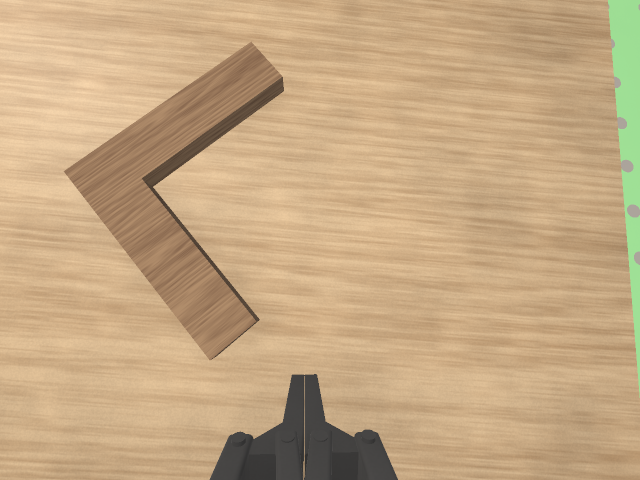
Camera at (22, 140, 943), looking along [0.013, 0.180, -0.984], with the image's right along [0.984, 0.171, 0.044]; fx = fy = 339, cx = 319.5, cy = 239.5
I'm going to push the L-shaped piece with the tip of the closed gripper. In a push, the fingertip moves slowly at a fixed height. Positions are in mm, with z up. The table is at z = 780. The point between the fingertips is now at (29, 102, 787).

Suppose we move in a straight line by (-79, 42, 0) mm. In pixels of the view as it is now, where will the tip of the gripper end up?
(148, 265)

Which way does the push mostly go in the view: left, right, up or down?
left

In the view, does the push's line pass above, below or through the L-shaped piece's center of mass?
Below it

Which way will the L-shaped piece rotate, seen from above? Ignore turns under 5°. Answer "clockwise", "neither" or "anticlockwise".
clockwise
